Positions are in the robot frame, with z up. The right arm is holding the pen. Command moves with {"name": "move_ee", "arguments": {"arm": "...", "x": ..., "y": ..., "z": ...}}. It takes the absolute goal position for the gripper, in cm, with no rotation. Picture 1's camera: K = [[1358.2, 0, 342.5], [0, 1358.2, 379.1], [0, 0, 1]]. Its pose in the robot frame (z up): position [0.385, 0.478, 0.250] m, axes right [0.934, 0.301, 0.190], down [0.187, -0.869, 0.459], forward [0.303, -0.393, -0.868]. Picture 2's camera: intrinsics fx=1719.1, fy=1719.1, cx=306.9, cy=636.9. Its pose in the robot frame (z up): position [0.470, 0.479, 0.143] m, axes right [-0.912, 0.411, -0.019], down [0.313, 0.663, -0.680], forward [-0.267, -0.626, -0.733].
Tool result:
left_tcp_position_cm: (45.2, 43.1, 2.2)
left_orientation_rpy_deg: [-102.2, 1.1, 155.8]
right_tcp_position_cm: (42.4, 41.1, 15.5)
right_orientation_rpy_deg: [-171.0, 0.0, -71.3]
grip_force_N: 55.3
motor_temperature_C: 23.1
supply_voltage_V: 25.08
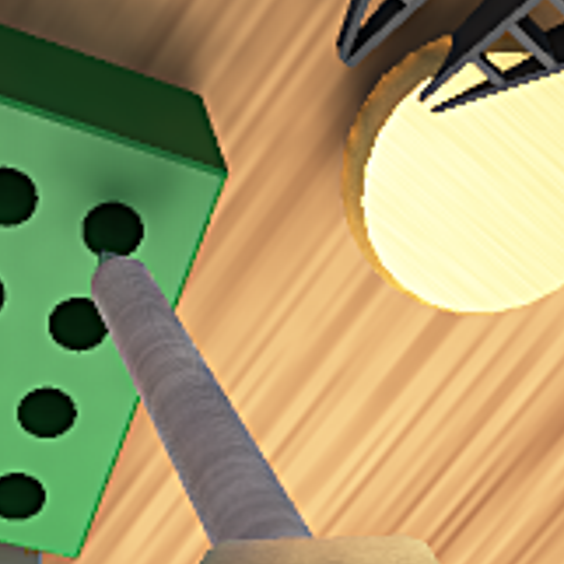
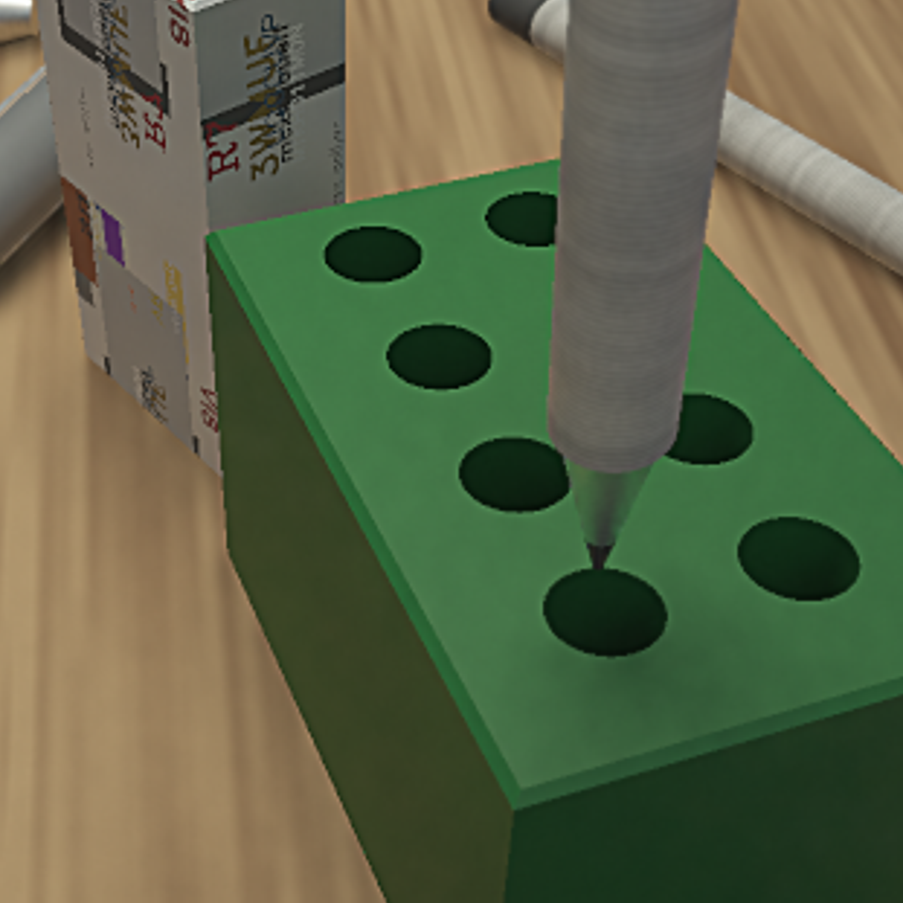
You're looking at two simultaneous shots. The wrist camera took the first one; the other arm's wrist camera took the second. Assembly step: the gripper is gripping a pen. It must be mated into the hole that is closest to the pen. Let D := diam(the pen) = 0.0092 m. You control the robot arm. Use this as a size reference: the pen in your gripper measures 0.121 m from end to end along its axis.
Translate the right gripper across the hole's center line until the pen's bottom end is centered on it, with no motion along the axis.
{"name": "move_ee", "arguments": {"arm": "right", "x": 42.5, "y": 41.4, "z": 15.5}}
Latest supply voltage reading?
25.08 V
